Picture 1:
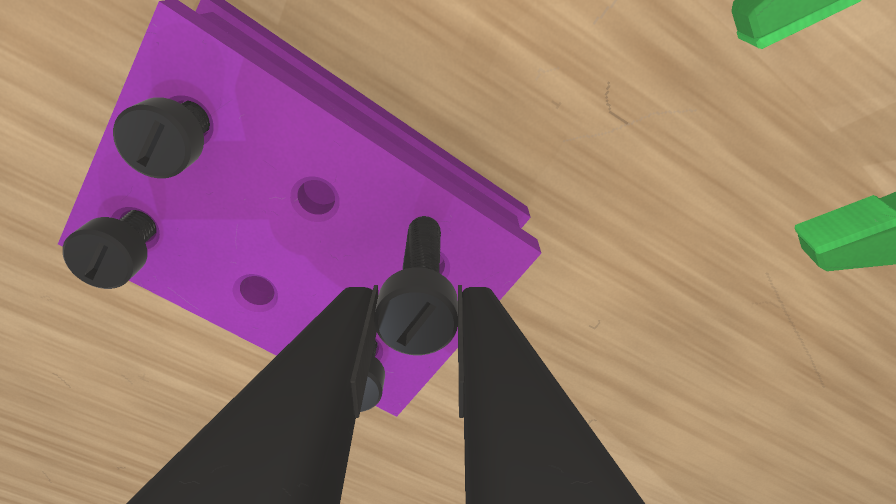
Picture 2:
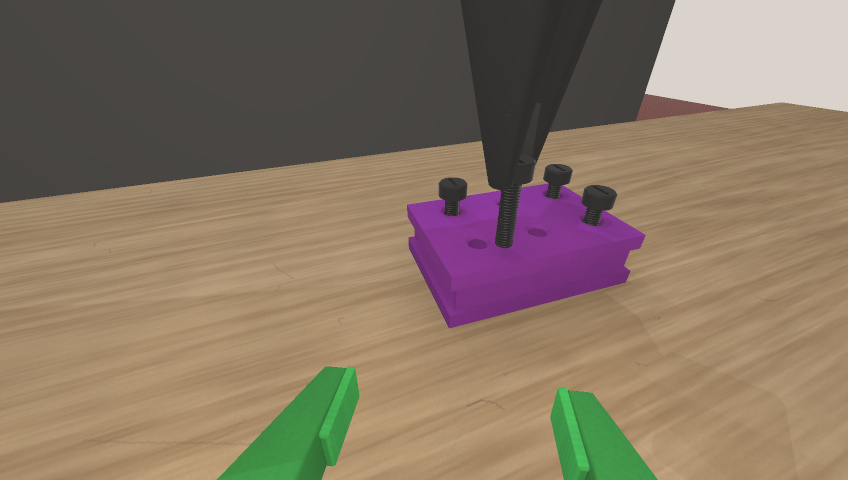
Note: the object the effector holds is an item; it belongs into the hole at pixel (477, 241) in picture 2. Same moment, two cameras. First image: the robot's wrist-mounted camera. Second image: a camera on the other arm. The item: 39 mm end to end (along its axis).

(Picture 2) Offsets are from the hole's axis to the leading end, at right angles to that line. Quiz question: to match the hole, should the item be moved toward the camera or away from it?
Away from it

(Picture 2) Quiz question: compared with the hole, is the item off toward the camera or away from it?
Toward it

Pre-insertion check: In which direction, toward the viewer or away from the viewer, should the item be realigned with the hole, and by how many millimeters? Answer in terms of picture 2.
Away from the viewer, 4.9 mm

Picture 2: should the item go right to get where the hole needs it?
no

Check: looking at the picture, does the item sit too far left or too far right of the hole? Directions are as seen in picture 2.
Too far right
